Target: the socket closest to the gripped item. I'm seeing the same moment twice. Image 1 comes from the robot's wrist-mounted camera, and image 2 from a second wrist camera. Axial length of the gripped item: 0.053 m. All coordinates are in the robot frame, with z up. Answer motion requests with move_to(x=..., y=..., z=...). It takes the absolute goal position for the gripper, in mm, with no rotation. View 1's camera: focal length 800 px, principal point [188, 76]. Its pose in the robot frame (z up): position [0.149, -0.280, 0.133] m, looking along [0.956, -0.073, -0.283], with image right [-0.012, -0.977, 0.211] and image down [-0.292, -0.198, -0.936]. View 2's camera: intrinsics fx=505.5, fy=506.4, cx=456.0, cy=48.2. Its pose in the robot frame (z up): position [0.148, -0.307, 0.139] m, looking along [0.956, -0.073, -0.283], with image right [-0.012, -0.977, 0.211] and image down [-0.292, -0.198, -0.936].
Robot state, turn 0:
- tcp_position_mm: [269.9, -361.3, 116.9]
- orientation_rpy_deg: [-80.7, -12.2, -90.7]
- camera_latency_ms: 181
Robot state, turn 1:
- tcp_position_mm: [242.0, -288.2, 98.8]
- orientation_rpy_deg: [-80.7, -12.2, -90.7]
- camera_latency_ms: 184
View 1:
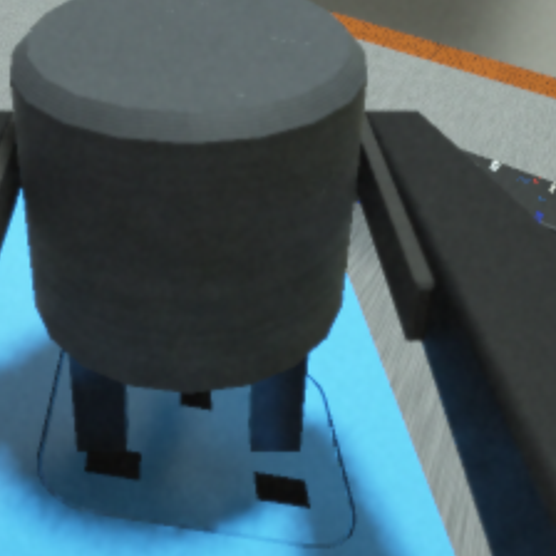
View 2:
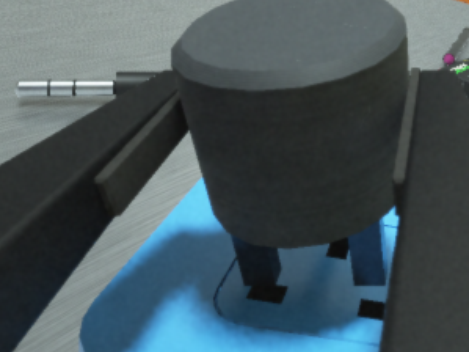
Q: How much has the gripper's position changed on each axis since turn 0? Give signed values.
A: [-27.9, 73.1, -18.1]
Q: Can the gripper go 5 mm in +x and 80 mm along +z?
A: move_to(x=247.0, y=-288.2, z=178.8)
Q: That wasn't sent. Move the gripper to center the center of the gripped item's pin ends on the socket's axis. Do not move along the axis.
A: move_to(x=239.9, y=-290.3, z=98.8)
